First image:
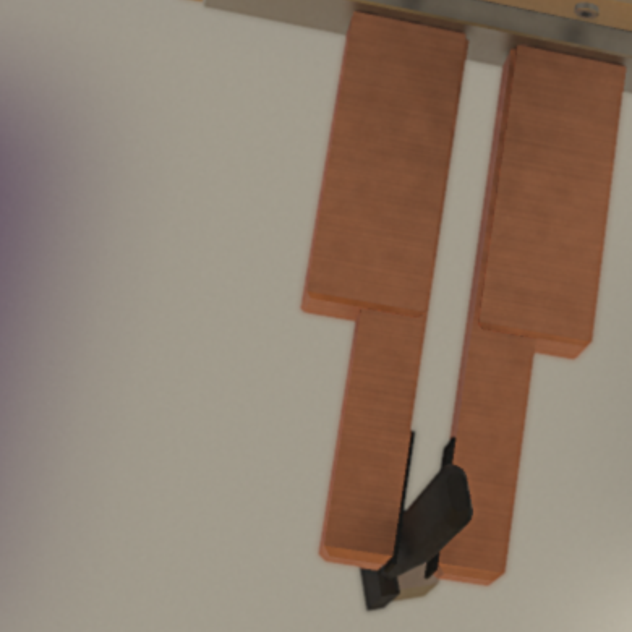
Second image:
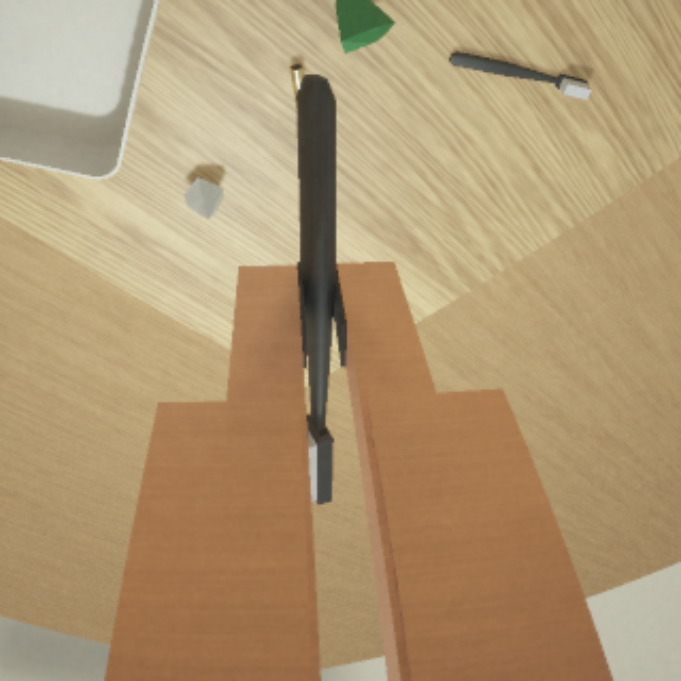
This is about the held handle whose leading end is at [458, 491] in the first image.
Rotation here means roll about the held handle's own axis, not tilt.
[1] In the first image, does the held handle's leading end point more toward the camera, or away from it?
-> toward

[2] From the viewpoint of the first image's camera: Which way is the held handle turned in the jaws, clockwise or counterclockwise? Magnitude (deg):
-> 18° counterclockwise

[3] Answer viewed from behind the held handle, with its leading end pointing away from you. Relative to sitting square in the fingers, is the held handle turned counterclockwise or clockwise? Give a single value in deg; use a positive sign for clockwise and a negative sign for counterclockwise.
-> 18
